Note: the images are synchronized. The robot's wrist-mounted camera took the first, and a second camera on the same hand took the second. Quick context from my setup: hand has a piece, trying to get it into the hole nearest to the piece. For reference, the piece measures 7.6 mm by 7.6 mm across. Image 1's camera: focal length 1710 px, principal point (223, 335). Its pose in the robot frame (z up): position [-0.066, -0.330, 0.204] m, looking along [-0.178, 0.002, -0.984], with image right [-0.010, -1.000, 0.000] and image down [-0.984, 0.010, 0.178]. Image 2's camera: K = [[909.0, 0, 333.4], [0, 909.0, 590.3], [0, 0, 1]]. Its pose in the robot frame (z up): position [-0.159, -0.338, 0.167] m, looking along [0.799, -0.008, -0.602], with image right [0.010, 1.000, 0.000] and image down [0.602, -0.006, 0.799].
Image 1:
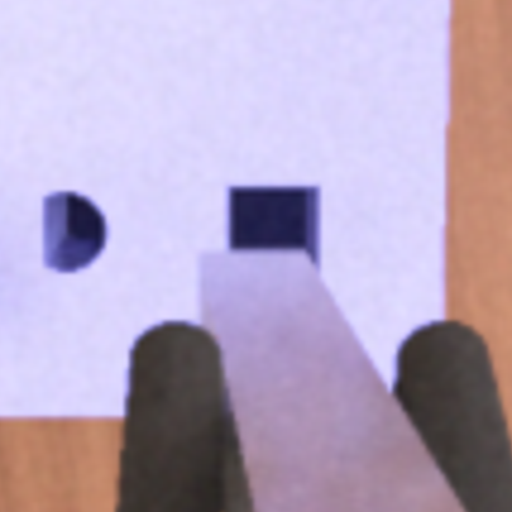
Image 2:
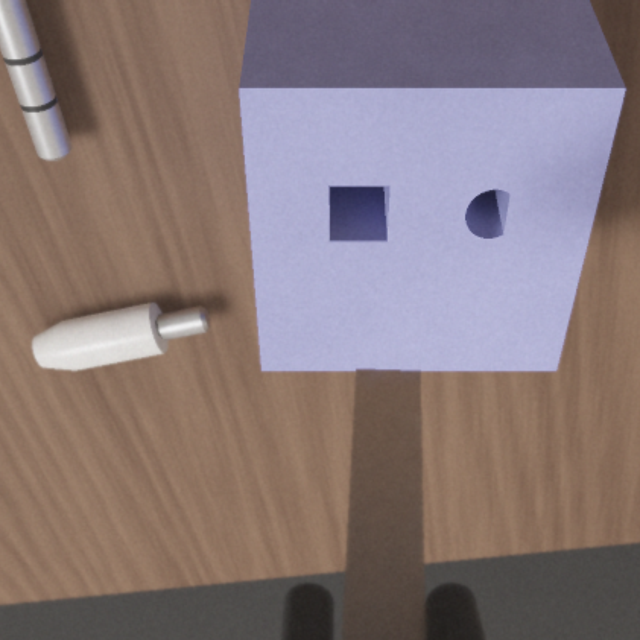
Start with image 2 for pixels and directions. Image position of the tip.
(386, 394)
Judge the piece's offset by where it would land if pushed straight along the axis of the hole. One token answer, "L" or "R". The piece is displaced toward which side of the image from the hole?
R
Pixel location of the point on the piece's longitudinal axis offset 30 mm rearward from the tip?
(383, 588)
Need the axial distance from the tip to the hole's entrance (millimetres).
40 mm
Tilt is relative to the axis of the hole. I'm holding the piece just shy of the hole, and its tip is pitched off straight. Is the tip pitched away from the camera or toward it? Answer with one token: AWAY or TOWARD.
AWAY
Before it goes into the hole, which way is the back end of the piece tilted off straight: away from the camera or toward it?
The back end is tilted 2° toward the camera.
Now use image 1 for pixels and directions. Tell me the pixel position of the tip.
(251, 303)
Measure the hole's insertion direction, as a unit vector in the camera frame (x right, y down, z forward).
[0.00, -0.18, 0.98]
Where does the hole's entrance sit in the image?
(272, 231)
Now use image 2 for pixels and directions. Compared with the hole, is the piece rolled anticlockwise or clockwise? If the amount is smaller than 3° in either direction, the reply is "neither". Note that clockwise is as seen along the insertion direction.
neither
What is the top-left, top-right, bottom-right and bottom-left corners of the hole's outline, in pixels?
(329, 186), (390, 186), (387, 241), (329, 241)
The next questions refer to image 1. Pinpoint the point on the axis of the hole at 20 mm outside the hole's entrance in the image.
(279, 260)
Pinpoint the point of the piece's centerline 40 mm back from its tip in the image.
(303, 454)
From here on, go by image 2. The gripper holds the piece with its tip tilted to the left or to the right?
The tip is tilted to the right.
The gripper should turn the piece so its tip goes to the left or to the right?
So the tip goes to the left.
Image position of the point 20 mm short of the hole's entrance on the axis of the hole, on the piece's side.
(361, 296)
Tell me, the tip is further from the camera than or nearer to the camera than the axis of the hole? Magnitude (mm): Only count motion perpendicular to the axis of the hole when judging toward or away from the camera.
0 mm
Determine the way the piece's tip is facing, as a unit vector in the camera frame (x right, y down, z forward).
[0.05, -0.78, 0.62]
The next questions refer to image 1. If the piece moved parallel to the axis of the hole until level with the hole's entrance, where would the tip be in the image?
(244, 236)
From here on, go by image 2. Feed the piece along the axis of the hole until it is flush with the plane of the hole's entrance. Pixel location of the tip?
(377, 212)
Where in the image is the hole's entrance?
(359, 214)
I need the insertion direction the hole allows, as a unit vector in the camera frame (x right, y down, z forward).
[0.00, -0.80, 0.60]
